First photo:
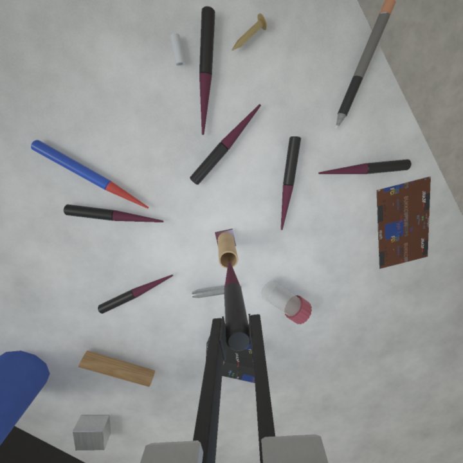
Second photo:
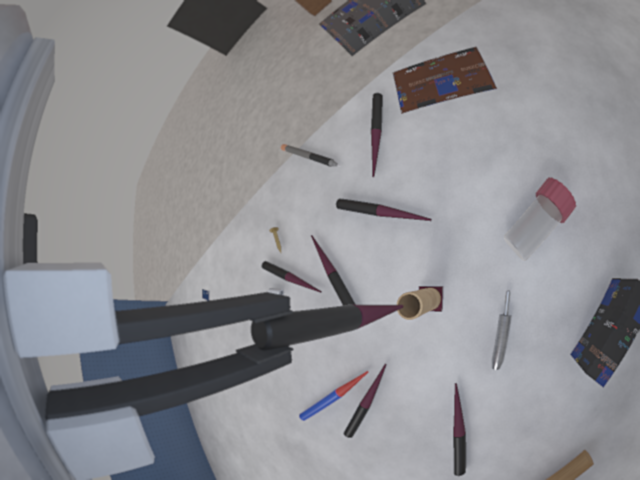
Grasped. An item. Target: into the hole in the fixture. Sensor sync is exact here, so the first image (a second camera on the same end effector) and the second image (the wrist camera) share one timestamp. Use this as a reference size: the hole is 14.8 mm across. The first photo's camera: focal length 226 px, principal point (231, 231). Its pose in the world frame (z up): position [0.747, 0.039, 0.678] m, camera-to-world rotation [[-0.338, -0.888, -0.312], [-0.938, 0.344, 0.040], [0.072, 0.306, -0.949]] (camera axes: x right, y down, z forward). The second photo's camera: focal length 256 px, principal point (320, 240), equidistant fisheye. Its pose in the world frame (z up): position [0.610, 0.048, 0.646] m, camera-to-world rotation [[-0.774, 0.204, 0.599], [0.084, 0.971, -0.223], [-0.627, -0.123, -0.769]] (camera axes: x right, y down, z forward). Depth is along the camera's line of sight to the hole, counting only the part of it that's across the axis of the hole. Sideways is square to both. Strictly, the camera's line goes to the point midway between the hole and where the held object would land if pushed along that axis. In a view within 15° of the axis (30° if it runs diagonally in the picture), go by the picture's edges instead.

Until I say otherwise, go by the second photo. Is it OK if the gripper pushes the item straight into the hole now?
Not yet. Tilt the item's back end 4.4° nearer to the camera, pivoting on its tip. Move the item 1 mm nearer to the camera. Then push it straight in.

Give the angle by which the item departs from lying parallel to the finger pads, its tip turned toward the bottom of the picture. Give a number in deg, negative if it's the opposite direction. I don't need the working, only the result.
5.9
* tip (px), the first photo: (229, 262)
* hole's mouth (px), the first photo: (228, 260)
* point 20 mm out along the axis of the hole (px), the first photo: (229, 270)
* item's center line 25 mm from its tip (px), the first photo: (230, 274)
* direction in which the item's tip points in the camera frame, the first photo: [-0.05, -0.23, 0.97]
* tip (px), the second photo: (401, 306)
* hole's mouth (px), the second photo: (409, 306)
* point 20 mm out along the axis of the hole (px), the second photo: (397, 309)
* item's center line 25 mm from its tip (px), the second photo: (380, 311)
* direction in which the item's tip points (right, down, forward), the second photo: [0.69, 0.12, 0.72]
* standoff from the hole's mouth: 8 mm
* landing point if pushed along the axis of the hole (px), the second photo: (406, 304)
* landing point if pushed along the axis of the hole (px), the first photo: (228, 258)

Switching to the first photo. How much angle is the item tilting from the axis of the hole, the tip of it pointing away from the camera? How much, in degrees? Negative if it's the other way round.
4.6

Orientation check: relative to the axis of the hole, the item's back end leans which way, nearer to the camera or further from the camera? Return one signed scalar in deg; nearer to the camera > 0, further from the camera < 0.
4.6
